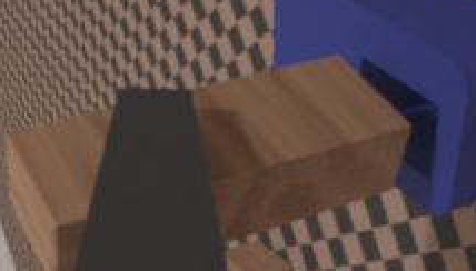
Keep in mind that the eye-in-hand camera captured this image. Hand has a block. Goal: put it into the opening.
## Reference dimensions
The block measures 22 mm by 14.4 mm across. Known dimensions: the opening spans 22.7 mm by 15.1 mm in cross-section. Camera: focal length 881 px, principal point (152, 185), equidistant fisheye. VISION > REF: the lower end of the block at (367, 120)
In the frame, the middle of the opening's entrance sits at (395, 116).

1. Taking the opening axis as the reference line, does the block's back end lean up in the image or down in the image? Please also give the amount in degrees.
up, 1°
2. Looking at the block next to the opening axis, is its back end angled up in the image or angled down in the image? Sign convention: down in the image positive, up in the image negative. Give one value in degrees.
-1
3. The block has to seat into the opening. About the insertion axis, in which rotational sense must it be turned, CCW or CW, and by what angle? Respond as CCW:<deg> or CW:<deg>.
CCW:10
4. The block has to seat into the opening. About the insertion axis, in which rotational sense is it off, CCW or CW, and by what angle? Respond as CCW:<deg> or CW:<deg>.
CW:10
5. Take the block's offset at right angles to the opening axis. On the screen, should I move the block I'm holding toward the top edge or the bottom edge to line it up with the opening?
bottom
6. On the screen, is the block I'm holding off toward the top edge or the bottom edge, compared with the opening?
top
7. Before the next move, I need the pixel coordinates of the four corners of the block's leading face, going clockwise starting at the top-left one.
(341, 58), (411, 125), (393, 185), (328, 116)
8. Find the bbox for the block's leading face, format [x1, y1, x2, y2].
[328, 58, 411, 185]
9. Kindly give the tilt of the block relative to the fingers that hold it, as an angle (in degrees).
64°
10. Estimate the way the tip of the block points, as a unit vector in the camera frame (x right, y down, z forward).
[0.91, -0.25, 0.34]
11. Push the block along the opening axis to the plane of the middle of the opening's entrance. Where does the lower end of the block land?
(394, 112)
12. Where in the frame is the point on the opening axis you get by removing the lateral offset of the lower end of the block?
(367, 125)
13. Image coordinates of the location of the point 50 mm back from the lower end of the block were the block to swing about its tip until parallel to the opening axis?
(107, 199)
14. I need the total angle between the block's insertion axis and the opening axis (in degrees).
1°
